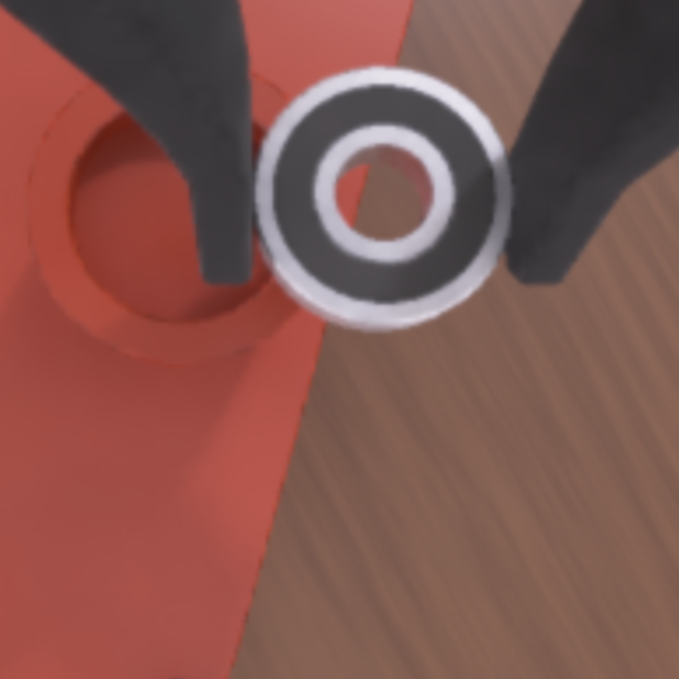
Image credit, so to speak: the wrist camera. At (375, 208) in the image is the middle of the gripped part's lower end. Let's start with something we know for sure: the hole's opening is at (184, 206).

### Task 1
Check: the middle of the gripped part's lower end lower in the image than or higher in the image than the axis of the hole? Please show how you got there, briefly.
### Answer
Bottom at (375, 208), hole at (184, 206)
Gap along the axis ≈ 11.9 mm
Pushed straight in, it lands at (349, 227)
Its miss has a component of 18.5 px toward the bottom of the picture
Scale that way ≈ 10.38 px/mm
Offset = 18.5 / 10.38 = 1.8 mm
Answer: Lower
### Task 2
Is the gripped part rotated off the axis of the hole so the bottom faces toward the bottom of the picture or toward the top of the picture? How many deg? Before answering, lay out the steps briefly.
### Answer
Bottom at (375, 208)
10 mm back along its center line: (388, 183)
If it were straight, that would be at (402, 189)
The difference has a component of 5.3 px toward the top of the picture
At about 13.06 px/mm, that's 5.3 / 13.06 = 0.4 mm
Its top leans asin(0.4 / 10) = 2° that way, so its bottom points toward the bottom of the picture
Answer: 2° down
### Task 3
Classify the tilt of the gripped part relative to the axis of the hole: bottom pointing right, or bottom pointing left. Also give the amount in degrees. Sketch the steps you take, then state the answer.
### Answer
Bottom at (375, 208)
10 mm back along its center line: (388, 183)
If it were straight, that would be at (402, 189)
The difference has a component of 13.3 px left
At about 12.99 px/mm, that's 13.3 / 12.99 = 1.0 mm
Its top leans asin(1.0 / 10) = 6° that way, so its bottom points right
Answer: 6° right
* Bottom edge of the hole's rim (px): (183, 320)
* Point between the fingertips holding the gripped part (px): (377, 231)
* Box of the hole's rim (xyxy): [69, 95, 296, 319]
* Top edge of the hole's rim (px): (185, 95)
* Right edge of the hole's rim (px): (297, 208)
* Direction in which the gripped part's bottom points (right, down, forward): [0.00, 0.14, 0.99]
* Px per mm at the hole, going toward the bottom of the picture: 10.4
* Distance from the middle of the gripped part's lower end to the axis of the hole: 16.0 mm
